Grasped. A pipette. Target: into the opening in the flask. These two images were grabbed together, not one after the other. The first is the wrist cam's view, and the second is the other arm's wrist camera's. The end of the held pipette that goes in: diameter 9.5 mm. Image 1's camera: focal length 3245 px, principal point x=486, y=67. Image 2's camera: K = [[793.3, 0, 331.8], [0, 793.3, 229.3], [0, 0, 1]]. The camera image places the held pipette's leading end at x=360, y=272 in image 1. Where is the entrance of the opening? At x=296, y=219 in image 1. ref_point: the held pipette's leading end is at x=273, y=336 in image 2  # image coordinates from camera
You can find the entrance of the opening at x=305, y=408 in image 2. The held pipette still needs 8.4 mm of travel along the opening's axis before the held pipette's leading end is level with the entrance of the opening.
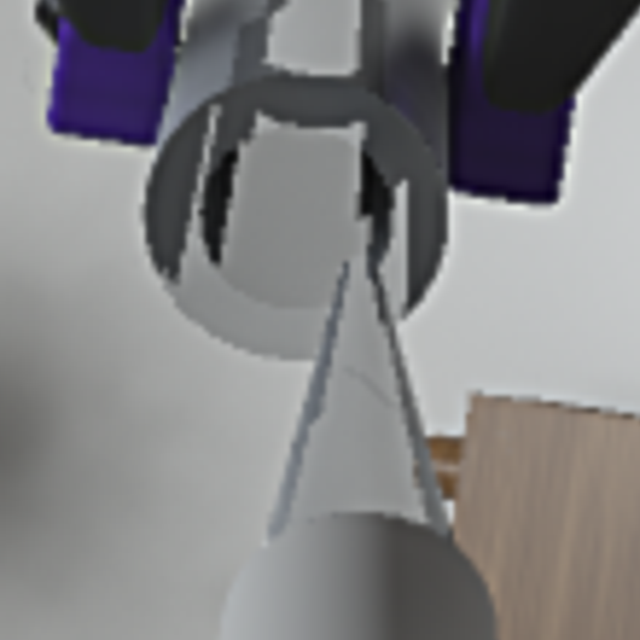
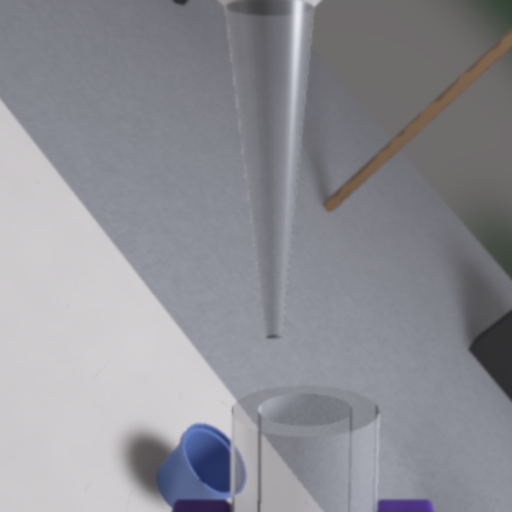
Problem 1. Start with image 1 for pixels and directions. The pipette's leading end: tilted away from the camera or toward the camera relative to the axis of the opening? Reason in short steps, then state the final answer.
Leading end at x=360, y=272
30 mm back along its center line: x=359, y=556
If it were straight, that would be at x=346, y=526
The difference has a component of 29.6 px away from the camera
At about 21.31 px/mm, that's 29.6 / 21.31 = 1.4 mm
Its rear end leans asin(1.4 / 30) = 3° that way, so its leading end points toward the camera
Answer: toward

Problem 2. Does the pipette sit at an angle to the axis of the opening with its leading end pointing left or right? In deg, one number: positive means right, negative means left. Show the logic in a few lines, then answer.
Leading end at x=360, y=272
30 mm back along its center line: x=359, y=556
If it were straight, that would be at x=346, y=526
The difference has a component of 15.2 px right
At about 23.42 px/mm, that's 15.2 / 23.42 = 0.6 mm
Its rear end leans asin(0.6 / 30) = 1° that way, so its leading end points left
Answer: -1
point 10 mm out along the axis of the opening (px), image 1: x=288, y=286
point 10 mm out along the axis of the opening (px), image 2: x=306, y=321
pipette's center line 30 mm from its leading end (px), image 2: x=270, y=60
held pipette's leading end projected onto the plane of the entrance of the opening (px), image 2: x=273, y=410
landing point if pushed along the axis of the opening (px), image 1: x=363, y=216
